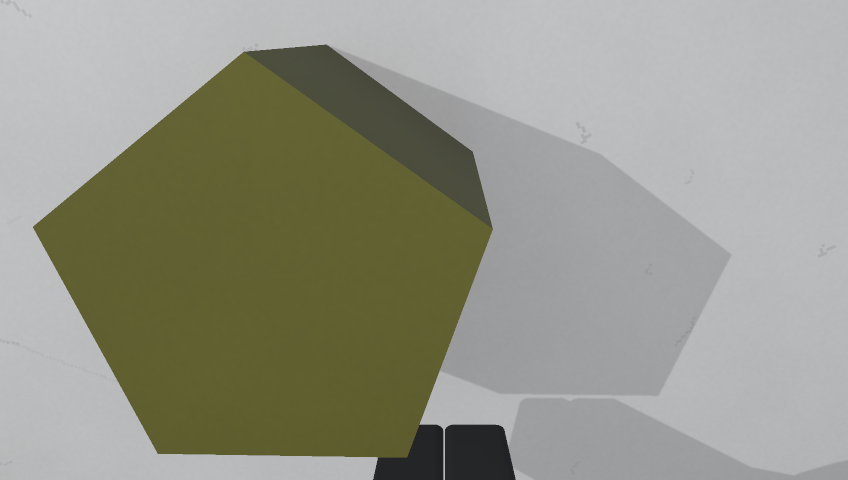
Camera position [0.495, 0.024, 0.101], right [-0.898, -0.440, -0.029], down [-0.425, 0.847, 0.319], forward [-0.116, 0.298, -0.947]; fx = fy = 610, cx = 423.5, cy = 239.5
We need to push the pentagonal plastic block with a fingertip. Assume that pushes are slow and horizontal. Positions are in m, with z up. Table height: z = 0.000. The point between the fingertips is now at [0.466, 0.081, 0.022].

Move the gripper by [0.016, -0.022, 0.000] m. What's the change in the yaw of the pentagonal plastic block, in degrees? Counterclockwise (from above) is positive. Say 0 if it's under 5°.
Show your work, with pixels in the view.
The push goes from [444, 463] to [412, 308].
In the view, it goes mostly up.
The center of mass is at [308, 234].
The push's line passes right of the center of mass.
Pushing up, right of the center of mass, turns it counterclockwise.
Answer: 14
